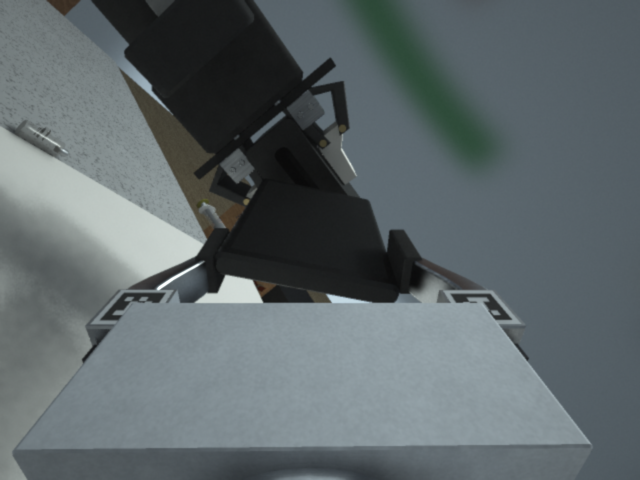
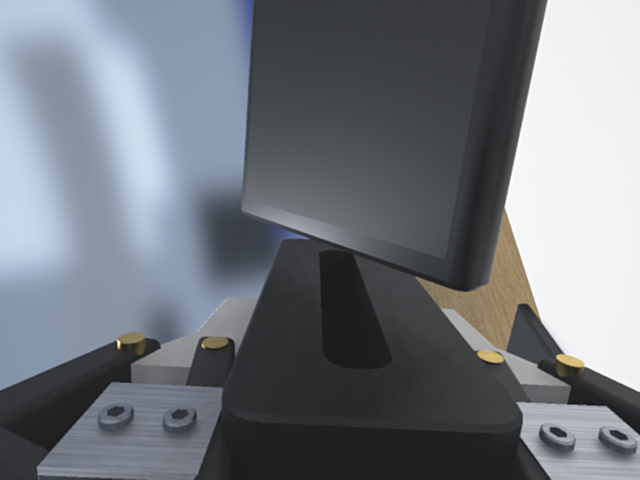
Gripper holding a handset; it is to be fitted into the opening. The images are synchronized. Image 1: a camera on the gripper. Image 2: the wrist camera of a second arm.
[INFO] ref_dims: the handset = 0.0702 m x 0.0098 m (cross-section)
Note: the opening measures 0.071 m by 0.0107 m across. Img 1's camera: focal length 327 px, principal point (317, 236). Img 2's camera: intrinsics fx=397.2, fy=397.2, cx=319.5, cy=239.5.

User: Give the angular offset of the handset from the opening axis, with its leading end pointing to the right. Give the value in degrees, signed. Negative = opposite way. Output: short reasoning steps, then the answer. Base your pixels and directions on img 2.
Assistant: Leading end at (334, 242)
30 mm back along its center line: (349, 103)
If it were straight, that would be at (344, 102)
The difference has a component of 5.6 px to the right
At about 4.79 px/mm, that's 5.6 / 4.79 = 1.2 mm
Its back end leans asin(1.2 / 30) = 2° that way, so its leading end points to the left
Final answer: -2
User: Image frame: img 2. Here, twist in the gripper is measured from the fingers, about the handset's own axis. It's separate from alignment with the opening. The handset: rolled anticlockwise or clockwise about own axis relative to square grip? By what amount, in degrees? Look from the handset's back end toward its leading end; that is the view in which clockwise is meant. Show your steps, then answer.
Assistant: Across its leading end, its midline runs from (253, 214) to (473, 290)
Square in the fingers, that would run from (235, 215) to (487, 283)
So it's rolled about 11° clockwise
Final answer: 11 deg clockwise
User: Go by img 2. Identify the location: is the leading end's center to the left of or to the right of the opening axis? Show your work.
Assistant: Leading end at (334, 242), opening at (343, 287)
Gap along the axis ≈ 10.5 mm
Pushed straight in, it lands at (331, 286)
Its miss has a component of 12.3 px to the left
Scale that way ≈ 4.33 px/mm
Offset = 12.3 / 4.33 = 2.8 mm
Final answer: Left
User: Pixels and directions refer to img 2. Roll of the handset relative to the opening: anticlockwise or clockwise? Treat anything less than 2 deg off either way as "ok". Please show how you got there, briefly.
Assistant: Across its leading end, its midline runs from (253, 214) to (473, 290)
Matched to the opening, that would run from (329, 217) to (344, 296)
So it's rolled about 41° anticlockwise
Final answer: Anticlockwise
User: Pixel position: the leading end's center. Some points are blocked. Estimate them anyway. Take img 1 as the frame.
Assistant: (316, 195)
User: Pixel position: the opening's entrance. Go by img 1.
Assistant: (312, 192)
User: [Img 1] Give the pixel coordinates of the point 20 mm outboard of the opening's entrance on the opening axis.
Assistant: (312, 202)
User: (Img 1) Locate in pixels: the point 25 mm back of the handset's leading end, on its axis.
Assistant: (314, 209)
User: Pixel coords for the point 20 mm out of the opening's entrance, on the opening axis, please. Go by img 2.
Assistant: (350, 201)
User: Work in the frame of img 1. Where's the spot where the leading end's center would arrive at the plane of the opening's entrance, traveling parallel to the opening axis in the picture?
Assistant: (316, 190)
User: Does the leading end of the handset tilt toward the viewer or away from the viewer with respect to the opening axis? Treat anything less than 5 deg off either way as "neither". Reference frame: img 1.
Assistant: neither
